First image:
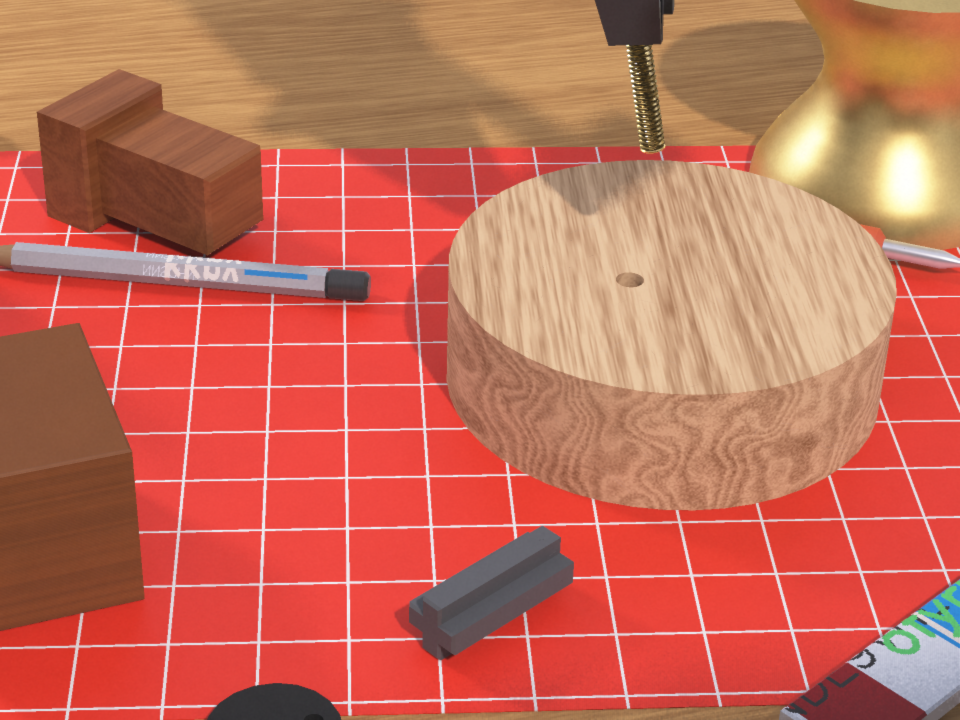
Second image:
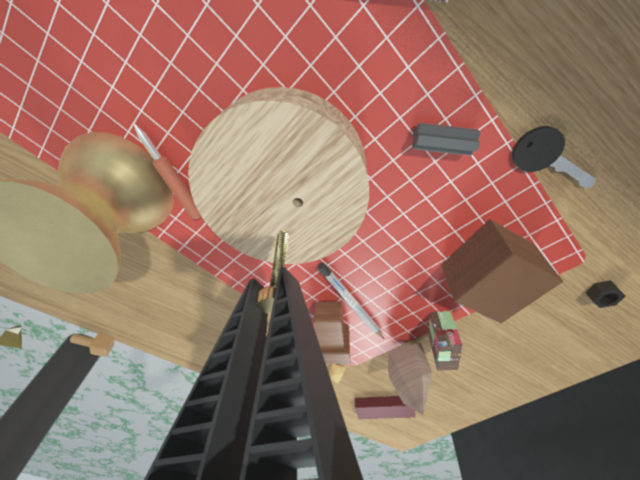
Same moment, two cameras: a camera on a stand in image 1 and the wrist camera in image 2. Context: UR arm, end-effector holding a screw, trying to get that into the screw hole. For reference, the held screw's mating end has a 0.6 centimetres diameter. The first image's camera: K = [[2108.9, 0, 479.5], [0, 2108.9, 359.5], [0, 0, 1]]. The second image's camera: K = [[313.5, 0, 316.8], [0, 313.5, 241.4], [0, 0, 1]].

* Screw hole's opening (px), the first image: [629, 279]
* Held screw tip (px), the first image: [652, 148]
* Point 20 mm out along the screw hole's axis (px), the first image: [635, 206]
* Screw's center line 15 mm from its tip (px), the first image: [644, 87]
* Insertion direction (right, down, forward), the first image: [-0.02, 0.83, 0.56]
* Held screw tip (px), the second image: [283, 233]
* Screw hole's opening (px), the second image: [297, 202]
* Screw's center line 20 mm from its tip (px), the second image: [278, 265]
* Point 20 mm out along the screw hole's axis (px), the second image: [293, 220]
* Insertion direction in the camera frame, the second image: [0.08, -0.60, 0.79]
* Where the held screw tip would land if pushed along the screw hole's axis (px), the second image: [292, 200]
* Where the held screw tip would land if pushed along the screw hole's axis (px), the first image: [642, 276]
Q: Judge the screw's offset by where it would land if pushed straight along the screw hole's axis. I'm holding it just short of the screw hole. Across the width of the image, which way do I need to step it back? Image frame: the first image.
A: To the left.
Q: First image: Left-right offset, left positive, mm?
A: -3.0 mm
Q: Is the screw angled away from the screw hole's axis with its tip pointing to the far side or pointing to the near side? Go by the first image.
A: Near side
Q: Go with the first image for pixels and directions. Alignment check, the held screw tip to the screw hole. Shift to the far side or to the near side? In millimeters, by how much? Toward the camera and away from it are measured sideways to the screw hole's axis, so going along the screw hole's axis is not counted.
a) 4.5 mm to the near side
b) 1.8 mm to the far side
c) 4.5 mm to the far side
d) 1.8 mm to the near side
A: d
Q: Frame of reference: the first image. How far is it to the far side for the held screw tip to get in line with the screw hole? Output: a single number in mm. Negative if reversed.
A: -1.8
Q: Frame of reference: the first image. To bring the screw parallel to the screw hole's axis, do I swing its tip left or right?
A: Left
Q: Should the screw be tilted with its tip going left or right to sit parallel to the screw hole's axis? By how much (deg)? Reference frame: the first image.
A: Left, 11°
